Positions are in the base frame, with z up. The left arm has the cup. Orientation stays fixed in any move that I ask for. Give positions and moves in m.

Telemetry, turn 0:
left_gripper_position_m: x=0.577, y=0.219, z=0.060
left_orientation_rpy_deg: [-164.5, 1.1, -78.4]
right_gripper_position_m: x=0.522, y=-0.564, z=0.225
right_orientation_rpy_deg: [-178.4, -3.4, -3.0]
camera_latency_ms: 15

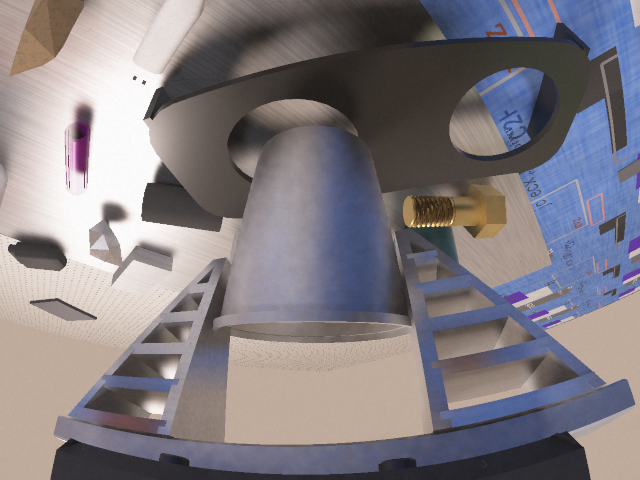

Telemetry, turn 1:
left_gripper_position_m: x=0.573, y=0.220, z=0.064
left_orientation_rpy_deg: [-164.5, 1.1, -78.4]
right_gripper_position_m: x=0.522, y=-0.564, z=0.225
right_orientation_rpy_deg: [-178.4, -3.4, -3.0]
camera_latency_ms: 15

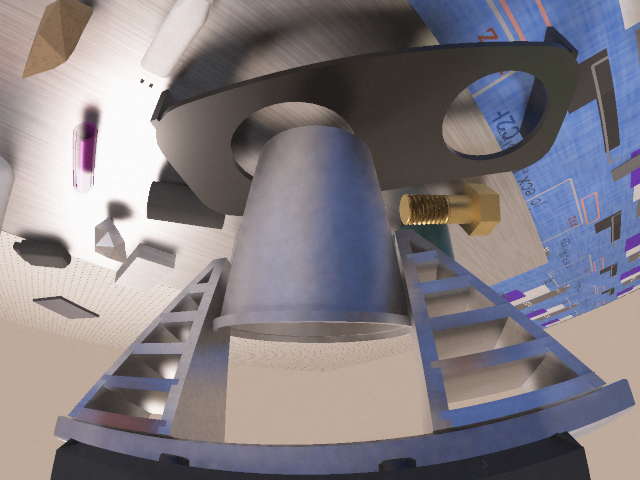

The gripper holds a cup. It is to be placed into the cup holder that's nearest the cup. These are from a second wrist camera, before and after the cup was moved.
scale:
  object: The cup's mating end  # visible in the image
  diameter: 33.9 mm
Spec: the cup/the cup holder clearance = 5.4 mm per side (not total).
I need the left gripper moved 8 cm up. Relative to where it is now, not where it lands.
x=0.000, y=0.000, z=0.080
